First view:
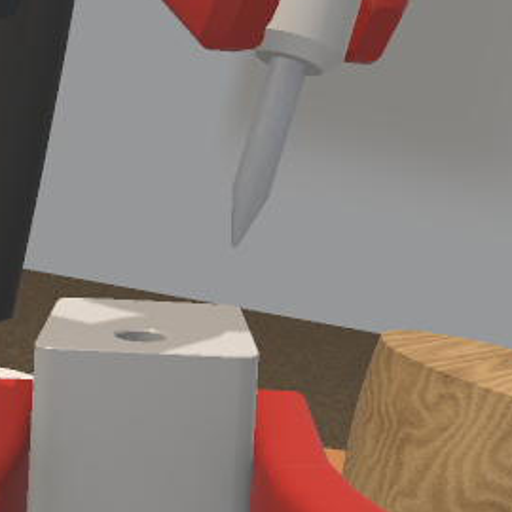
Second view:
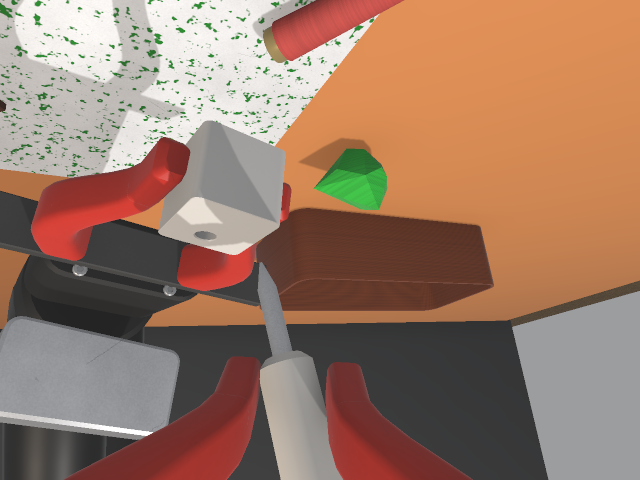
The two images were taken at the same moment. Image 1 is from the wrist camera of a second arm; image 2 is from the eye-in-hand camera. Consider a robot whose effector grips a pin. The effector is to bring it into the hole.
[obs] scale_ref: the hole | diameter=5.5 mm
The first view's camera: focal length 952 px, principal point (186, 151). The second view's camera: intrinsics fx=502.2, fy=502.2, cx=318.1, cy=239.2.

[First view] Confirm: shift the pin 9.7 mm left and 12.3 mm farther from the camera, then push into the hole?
No. That move goes the wrong way. Swing the pin's tail end 14° left and 10° closer to the camera, pivoting on its tip. Move the pin 9.7 mm left and 12.3 mm closer to the camera. Then push it straight in.
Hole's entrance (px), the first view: (141, 334)
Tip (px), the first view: (233, 246)
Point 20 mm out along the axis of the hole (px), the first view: (151, 145)
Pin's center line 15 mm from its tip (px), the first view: (270, 127)
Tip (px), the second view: (260, 262)
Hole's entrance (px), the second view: (205, 236)
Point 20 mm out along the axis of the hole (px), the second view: (194, 312)
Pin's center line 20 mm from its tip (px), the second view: (280, 343)
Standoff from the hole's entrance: 8.1 mm
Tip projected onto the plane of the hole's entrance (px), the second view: (263, 232)
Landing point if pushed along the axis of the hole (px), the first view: (229, 315)
